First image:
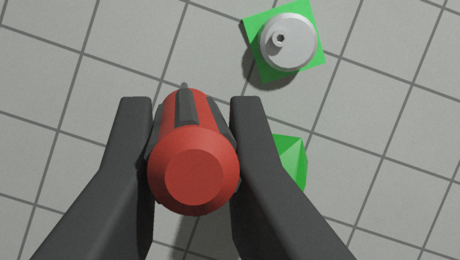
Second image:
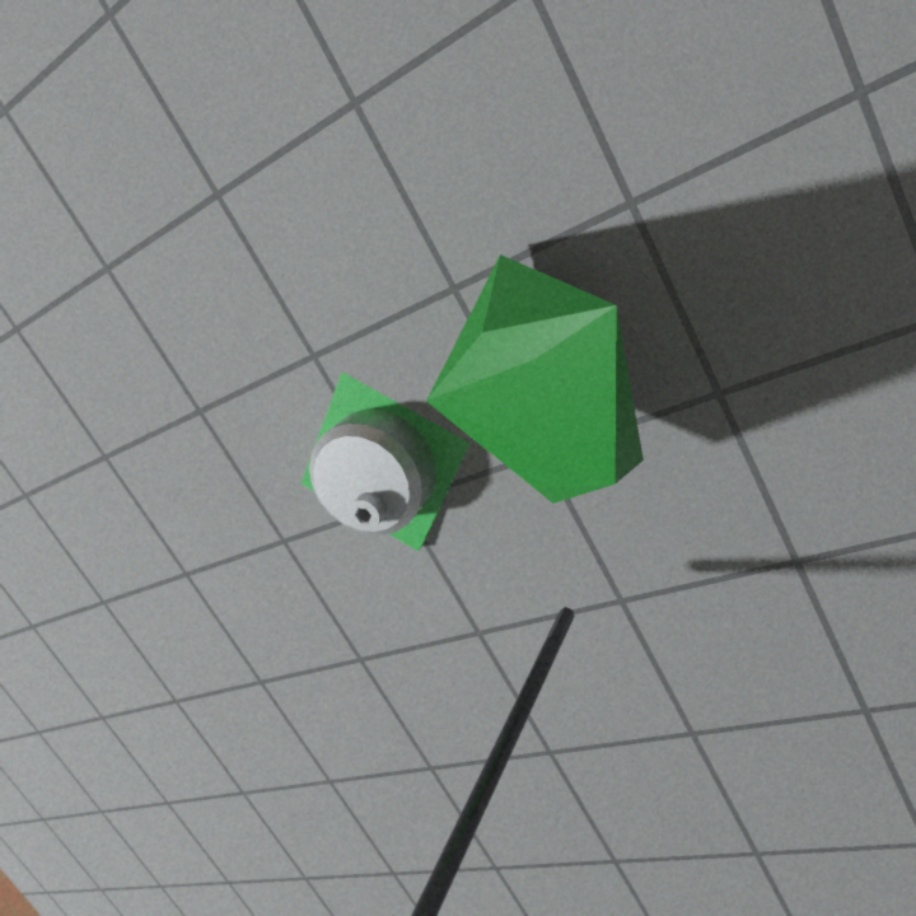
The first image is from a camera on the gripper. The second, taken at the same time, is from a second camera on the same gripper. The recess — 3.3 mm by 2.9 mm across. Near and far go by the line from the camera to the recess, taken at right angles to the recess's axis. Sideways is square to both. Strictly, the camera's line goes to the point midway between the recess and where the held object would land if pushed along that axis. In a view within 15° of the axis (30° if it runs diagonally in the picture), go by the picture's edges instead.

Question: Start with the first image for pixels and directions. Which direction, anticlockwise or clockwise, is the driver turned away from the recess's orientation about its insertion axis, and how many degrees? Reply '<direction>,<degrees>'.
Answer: clockwise,18.5
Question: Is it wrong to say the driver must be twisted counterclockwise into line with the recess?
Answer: No
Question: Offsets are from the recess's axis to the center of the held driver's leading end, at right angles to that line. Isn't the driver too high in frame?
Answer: No
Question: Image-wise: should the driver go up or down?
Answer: Up
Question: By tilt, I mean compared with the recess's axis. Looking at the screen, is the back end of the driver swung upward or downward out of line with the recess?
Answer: upward
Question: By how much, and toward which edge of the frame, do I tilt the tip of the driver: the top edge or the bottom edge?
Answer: 2.5° toward the top edge
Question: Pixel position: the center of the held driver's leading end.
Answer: (184, 85)
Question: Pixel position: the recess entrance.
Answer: (280, 38)
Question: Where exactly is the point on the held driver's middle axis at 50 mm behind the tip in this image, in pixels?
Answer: (186, 102)
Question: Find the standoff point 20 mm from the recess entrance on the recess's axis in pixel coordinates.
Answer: (290, 42)
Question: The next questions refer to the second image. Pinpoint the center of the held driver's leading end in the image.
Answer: (567, 612)
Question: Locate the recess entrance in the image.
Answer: (363, 515)
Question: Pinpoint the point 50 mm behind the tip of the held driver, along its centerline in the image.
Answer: (475, 808)
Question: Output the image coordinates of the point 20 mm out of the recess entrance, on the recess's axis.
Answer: (316, 565)
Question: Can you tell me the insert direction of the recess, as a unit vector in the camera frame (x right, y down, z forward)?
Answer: [0.34, -0.40, 0.85]
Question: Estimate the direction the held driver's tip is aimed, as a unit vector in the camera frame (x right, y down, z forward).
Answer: [0.37, -0.43, 0.83]
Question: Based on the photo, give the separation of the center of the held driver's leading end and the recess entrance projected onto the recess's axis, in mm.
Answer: 1.5 mm
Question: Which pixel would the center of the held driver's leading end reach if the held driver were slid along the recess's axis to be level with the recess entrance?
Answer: (569, 608)
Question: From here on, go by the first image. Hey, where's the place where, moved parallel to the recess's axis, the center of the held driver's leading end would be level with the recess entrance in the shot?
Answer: (184, 84)
